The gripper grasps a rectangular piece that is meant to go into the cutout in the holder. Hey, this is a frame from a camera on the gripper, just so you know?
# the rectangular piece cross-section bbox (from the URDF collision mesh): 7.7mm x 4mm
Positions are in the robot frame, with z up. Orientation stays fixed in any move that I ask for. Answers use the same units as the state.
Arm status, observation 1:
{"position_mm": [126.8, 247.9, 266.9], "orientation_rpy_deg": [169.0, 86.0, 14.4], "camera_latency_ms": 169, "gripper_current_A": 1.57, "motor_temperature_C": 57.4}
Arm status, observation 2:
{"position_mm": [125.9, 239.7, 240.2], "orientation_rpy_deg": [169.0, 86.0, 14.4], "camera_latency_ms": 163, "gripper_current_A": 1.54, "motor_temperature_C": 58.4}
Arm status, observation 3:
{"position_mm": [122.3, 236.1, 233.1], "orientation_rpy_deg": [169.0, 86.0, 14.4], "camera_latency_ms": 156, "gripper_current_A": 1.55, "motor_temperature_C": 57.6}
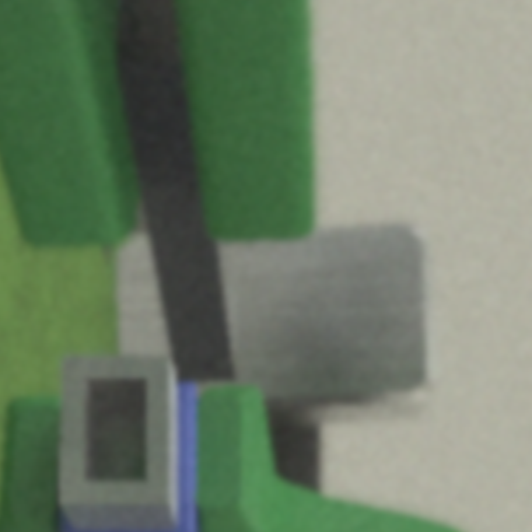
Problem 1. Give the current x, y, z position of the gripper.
[122.3, 236.1, 233.1]
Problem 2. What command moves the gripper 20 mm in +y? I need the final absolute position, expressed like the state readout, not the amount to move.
[122.3, 256.1, 233.1]
